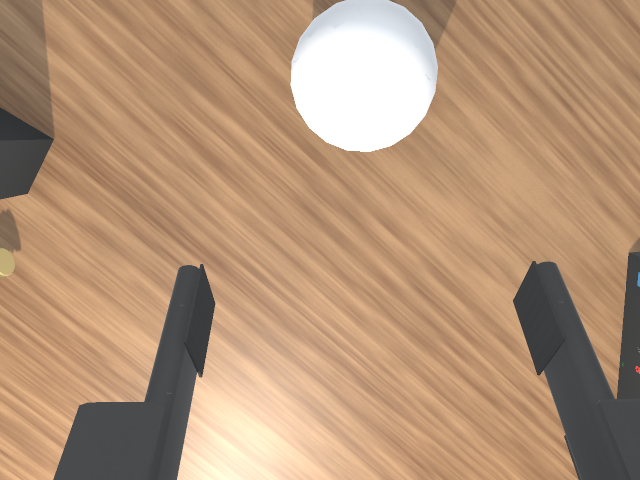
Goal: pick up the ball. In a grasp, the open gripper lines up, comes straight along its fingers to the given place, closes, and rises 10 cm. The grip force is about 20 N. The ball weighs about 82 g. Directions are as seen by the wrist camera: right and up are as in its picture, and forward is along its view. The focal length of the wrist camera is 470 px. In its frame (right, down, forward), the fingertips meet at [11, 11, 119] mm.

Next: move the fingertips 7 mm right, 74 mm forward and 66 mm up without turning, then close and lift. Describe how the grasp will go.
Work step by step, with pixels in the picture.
Open fingertips: [269, 106] and [462, 104]
Their height above the table: 50 mm
Way in: clear.
The fingers overlap it by 10 mm from their tips.
They meet a corner or a slope.
That's too steep for friction to hold.
Answer: It slips out of the fingers as they lift.

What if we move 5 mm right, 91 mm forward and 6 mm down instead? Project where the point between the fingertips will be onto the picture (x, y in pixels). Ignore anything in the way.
[357, 277]

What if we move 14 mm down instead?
[365, 340]

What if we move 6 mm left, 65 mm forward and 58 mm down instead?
[333, 415]
